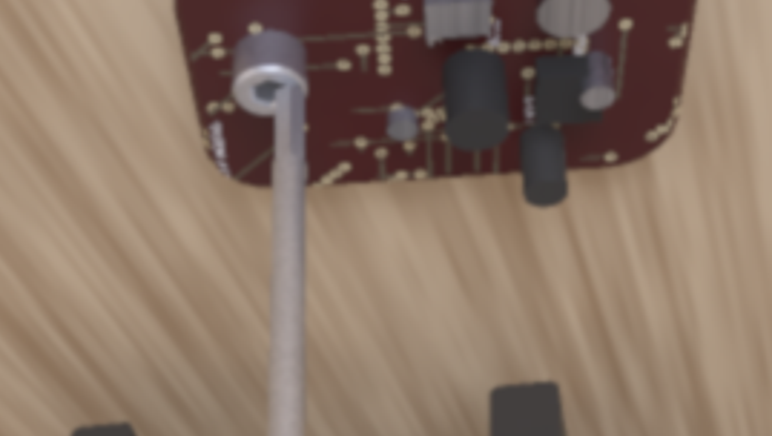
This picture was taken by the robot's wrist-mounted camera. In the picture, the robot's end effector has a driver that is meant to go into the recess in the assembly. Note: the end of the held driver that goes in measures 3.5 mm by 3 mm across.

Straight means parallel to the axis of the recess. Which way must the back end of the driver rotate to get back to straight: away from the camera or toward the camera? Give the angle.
Away from the camera, 4°

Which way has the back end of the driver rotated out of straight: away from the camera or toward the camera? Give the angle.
Toward the camera, 4°

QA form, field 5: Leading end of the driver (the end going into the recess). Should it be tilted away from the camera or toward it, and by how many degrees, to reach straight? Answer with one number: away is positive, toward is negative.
-4°

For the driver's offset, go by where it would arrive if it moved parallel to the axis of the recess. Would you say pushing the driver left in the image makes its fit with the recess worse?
No
